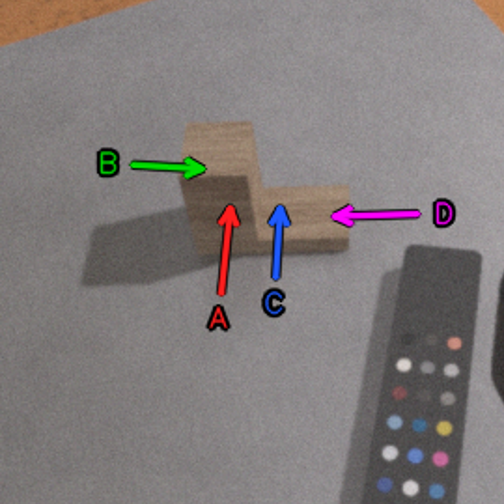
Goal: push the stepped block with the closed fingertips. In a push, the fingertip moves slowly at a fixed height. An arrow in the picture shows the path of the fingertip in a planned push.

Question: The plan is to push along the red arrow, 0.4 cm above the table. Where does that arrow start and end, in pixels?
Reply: From (221, 293) to (230, 208)

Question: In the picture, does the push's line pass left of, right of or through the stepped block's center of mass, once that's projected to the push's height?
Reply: Left of it

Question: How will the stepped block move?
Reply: It slides, and turns clockwise by about 35° (seen from above).
